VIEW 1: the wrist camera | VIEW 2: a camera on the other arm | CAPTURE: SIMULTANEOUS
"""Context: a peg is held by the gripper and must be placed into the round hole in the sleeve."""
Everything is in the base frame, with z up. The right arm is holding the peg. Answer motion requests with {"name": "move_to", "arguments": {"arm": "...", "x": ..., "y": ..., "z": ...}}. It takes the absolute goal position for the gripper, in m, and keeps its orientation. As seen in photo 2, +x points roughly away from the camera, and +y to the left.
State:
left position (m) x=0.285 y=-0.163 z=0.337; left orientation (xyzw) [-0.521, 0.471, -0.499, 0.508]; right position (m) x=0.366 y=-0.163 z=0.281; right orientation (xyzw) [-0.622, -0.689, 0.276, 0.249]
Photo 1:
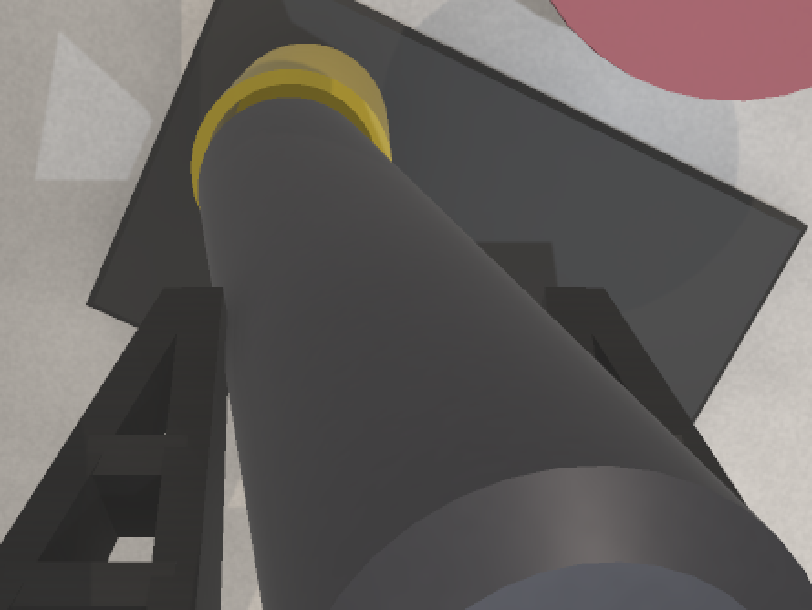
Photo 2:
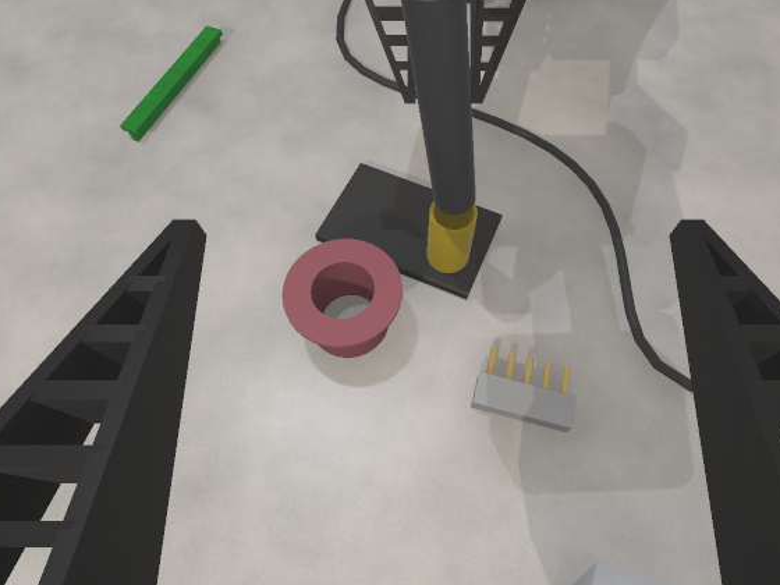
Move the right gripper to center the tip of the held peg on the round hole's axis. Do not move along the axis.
{"name": "move_to", "arguments": {"arm": "right", "x": 0.366, "y": -0.163, "z": 0.281}}

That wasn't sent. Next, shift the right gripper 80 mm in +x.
{"name": "move_to", "arguments": {"arm": "right", "x": 0.446, "y": -0.163, "z": 0.281}}

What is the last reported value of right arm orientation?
[-0.622, -0.689, 0.276, 0.249]
